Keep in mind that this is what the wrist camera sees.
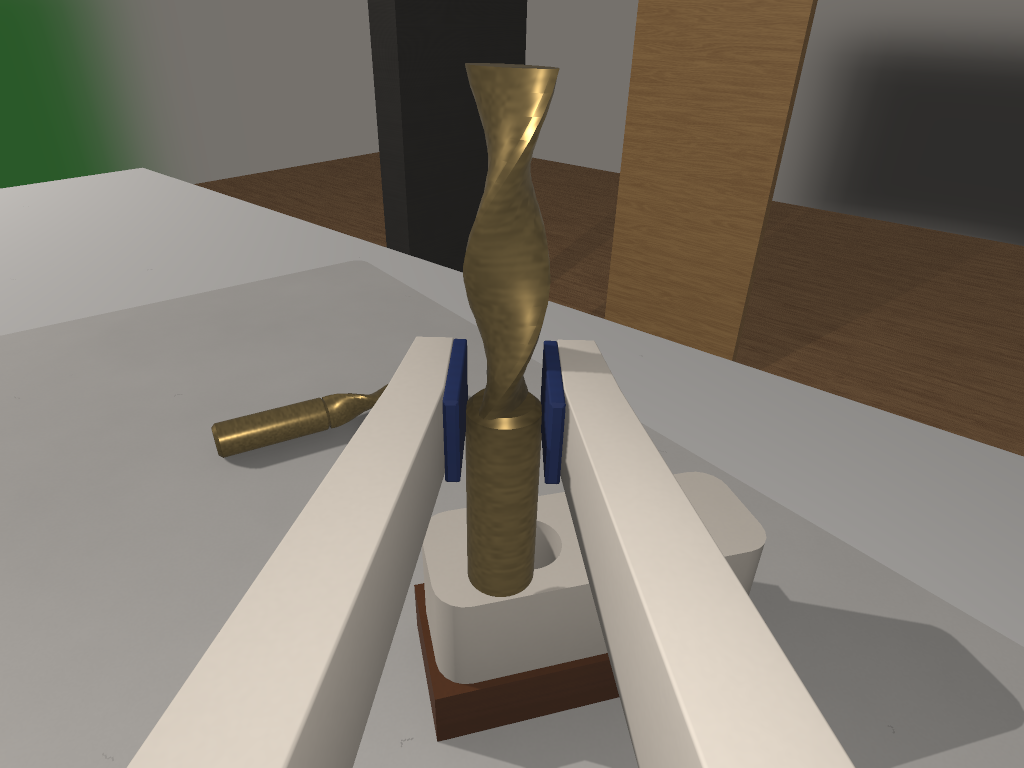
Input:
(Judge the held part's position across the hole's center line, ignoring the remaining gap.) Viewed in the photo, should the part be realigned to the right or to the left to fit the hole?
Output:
Right
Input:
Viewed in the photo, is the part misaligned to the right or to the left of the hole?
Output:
Left
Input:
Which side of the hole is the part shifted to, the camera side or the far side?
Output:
The camera side, 15.7 mm.
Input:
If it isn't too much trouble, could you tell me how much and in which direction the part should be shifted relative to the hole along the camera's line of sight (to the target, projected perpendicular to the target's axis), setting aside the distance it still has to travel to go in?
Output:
15.7 mm away from the camera
